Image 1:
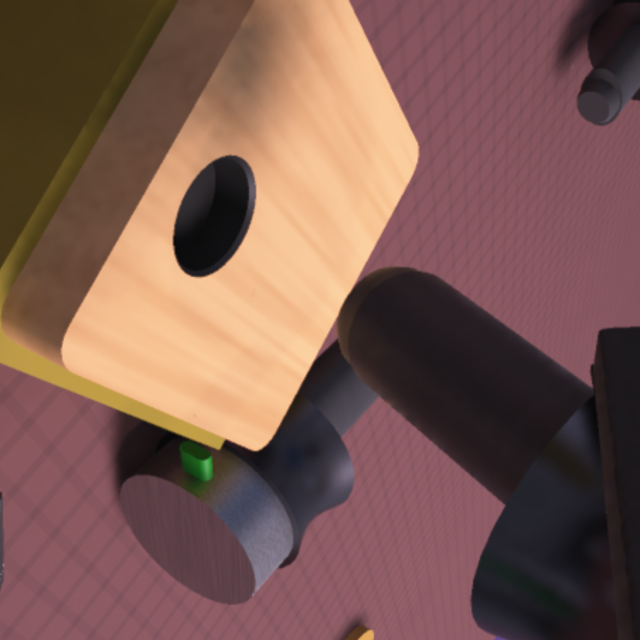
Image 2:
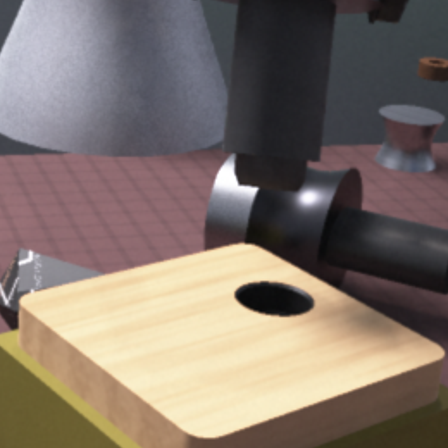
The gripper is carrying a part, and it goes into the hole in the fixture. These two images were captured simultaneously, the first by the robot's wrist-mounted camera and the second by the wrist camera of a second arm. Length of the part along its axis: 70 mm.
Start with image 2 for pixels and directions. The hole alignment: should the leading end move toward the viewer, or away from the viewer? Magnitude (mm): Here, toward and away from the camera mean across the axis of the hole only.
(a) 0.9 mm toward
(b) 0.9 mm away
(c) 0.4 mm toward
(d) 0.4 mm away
b
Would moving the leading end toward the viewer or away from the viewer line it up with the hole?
away
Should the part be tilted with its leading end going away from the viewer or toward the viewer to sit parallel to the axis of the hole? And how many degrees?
away, 19 degrees
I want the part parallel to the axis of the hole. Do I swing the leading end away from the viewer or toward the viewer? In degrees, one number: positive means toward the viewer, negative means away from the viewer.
-19
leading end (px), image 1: [374, 309]
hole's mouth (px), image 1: [216, 217]
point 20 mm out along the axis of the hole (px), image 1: [347, 275]
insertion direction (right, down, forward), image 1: [-0.87, -0.41, 0.29]
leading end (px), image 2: [268, 188]
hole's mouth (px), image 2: [274, 298]
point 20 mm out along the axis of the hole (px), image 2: [284, 207]
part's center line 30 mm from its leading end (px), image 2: [284, 37]
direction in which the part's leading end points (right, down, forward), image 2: [-0.11, 0.99, 0.00]
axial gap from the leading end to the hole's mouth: 23.9 mm
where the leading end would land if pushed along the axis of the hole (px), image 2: [256, 298]
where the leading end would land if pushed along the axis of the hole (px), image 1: [220, 239]
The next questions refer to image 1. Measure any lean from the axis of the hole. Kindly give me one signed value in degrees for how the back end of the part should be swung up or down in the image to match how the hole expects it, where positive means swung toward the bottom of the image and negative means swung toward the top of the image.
-11°
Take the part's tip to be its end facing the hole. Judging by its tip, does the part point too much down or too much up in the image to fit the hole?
up
